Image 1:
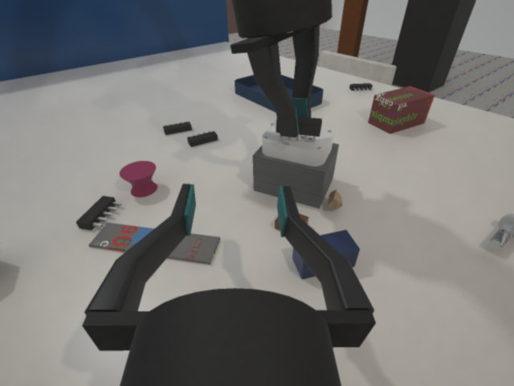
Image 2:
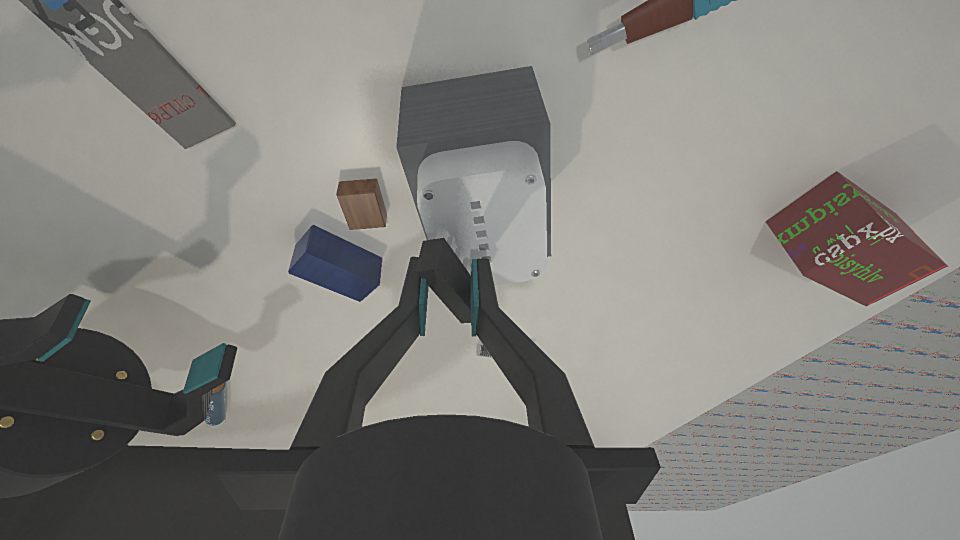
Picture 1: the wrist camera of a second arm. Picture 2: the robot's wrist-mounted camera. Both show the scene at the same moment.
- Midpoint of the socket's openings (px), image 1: [295, 135]
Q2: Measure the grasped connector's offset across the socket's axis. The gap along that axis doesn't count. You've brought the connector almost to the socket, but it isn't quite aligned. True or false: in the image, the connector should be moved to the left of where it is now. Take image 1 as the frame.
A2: True
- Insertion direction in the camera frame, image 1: [0.02, 0.78, 0.62]
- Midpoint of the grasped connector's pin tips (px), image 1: [297, 139]
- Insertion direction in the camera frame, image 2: [-0.07, -0.77, 0.64]
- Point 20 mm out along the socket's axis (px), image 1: [296, 116]
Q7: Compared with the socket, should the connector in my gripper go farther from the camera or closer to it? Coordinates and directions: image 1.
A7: It should go farther from the camera.
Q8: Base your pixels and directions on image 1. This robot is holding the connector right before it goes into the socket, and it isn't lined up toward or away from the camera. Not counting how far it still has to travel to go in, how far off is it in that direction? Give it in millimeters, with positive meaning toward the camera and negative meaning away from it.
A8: +11.1 mm
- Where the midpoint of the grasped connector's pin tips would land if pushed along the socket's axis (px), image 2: [459, 247]
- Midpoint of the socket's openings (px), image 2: [481, 234]
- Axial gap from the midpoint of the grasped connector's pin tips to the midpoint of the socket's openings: 0.13 cm
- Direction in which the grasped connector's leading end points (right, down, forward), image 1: [0.03, 0.62, 0.78]
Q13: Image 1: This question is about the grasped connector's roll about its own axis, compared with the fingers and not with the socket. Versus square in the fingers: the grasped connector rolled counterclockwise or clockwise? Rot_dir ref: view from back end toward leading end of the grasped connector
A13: Counterclockwise
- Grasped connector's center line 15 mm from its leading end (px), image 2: [453, 279]
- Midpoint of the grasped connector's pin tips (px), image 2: [459, 249]
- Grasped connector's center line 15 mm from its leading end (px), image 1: [298, 127]
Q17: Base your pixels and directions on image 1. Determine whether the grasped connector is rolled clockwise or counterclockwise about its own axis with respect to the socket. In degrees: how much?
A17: 14 deg counterclockwise
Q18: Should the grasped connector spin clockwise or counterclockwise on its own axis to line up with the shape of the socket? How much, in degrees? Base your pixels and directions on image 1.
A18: 14 deg clockwise
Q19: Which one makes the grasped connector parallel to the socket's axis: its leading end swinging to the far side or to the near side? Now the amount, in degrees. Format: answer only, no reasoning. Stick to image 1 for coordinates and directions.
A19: 13 deg to the near side
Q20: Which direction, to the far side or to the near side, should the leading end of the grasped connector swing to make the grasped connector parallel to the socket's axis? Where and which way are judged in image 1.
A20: Near side
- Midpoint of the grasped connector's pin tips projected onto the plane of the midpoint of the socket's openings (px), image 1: [297, 140]
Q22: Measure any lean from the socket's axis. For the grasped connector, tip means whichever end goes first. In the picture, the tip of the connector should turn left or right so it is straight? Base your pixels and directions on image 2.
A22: left
